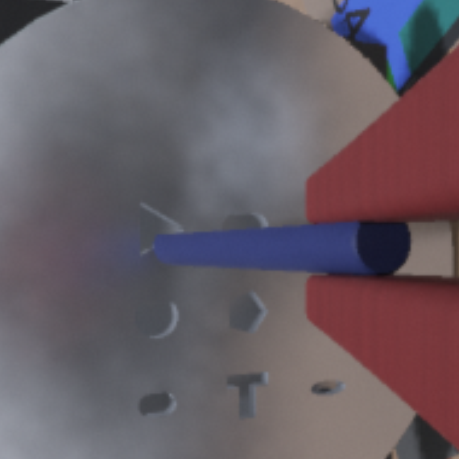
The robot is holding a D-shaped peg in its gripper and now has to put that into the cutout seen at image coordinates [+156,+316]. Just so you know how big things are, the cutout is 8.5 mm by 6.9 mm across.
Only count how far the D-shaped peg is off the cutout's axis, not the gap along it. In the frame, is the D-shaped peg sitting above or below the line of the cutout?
Above
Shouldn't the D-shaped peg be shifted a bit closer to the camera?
Yes
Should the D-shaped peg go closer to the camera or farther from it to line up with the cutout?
Closer
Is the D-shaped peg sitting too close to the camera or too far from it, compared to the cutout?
Too far
